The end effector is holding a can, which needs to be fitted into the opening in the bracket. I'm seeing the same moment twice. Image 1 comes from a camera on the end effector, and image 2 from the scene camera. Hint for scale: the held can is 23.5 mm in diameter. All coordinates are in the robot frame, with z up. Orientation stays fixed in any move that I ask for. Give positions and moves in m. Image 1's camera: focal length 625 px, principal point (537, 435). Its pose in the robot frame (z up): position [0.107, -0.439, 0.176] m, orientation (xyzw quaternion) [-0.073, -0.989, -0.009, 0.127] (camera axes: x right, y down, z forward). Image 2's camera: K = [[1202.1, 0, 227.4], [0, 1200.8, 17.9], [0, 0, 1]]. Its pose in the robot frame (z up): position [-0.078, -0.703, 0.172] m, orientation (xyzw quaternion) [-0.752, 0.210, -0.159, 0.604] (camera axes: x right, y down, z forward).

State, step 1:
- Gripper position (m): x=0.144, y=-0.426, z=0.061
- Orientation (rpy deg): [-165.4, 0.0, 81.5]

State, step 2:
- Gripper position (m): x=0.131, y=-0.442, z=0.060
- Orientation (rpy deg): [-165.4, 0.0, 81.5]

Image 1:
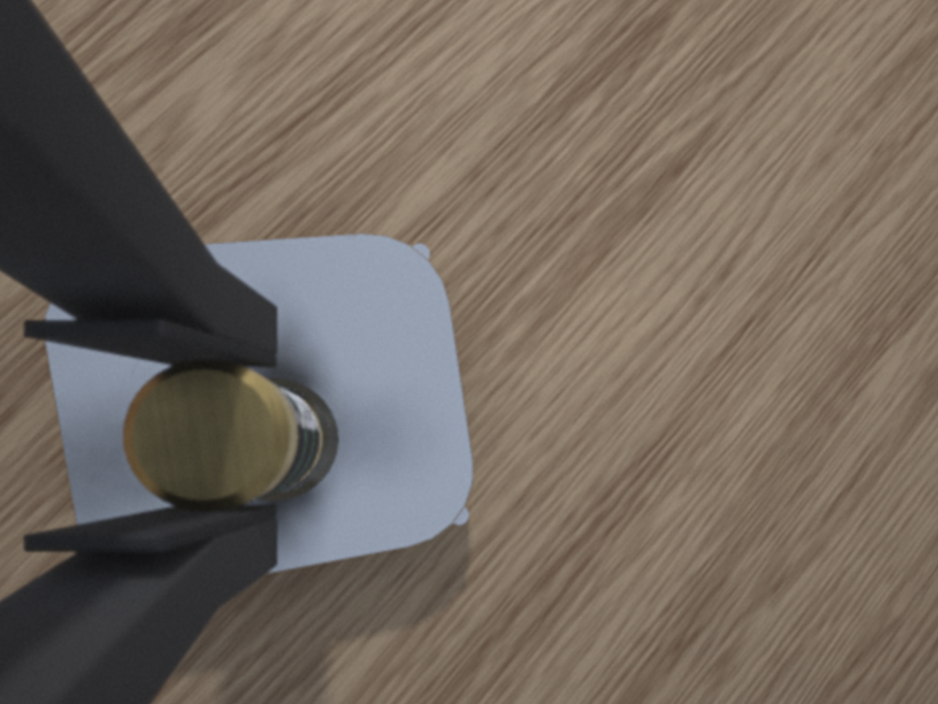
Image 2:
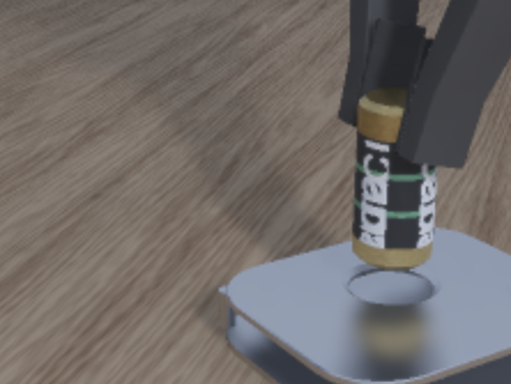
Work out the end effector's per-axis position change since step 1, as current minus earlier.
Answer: x=-0.013, y=-0.016, z=-0.001
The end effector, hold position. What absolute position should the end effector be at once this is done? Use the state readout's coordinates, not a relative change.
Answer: x=0.131, y=-0.442, z=0.060
